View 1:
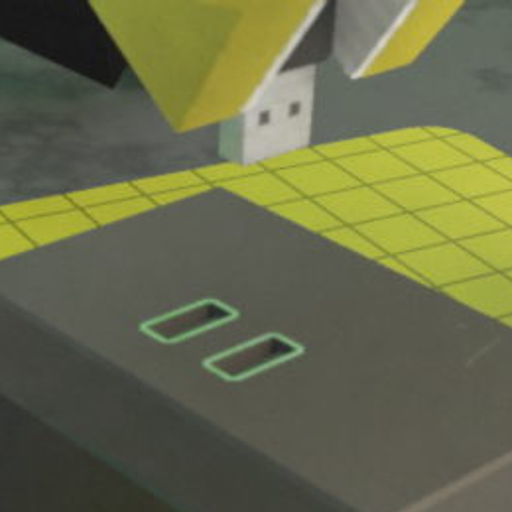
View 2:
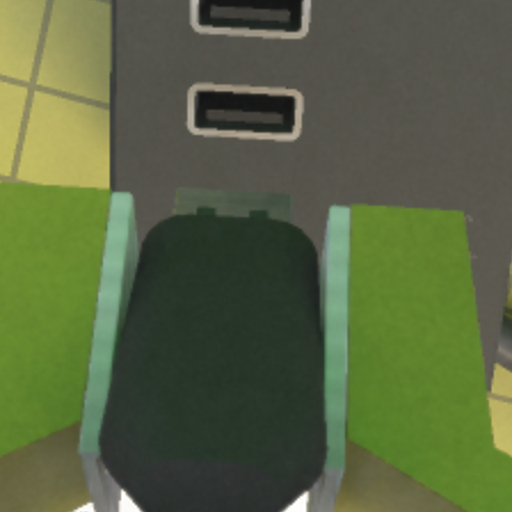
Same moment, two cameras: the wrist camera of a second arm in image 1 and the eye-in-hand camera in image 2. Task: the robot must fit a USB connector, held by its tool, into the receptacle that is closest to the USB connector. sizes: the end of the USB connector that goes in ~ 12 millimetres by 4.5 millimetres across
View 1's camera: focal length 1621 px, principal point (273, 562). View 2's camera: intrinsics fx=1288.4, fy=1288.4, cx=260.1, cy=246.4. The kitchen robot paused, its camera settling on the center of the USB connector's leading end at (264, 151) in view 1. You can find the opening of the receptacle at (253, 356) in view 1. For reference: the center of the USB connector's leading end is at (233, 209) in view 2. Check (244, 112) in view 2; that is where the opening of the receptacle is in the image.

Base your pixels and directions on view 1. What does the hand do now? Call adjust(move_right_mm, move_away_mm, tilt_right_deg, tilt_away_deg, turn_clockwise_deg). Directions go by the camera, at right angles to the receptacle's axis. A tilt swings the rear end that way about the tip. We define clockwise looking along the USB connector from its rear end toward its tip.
adjust(0.1, 0.0, -1, 0, 0)
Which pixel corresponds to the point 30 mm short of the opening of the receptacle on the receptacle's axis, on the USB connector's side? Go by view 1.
(264, 149)
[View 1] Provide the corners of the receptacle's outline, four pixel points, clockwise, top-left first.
(207, 363), (273, 336), (299, 349), (233, 378)
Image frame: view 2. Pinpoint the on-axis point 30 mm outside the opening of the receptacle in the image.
(234, 210)
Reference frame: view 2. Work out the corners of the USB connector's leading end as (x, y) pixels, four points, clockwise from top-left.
(177, 186), (292, 193), (289, 232), (175, 225)
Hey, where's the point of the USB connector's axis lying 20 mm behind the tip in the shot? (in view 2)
(225, 301)
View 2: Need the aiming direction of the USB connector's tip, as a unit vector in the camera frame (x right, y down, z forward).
[0.02, -0.44, 0.90]
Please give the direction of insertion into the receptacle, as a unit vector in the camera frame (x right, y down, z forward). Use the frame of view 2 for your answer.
[0.03, -0.44, 0.90]
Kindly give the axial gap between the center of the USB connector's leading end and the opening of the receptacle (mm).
29.7
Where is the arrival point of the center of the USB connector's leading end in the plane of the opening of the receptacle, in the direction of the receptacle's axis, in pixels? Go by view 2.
(244, 111)
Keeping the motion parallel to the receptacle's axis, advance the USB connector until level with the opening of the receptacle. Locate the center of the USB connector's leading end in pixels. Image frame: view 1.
(253, 356)
